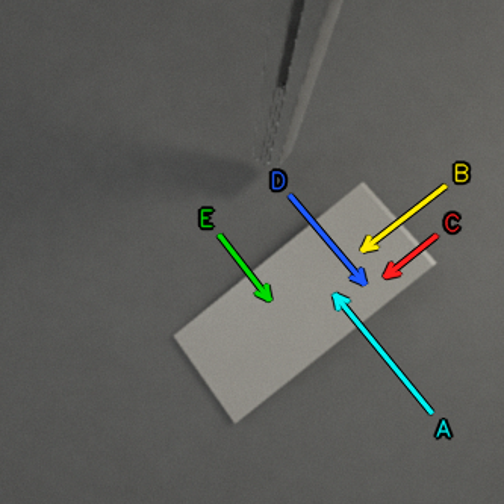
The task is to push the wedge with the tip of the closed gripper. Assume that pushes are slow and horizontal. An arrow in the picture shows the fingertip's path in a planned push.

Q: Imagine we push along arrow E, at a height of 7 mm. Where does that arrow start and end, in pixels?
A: From (220, 236) to (269, 299)

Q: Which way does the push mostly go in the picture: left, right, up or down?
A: down

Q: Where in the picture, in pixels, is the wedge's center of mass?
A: (323, 283)

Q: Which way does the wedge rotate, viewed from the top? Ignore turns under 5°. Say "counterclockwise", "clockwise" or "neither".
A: counterclockwise
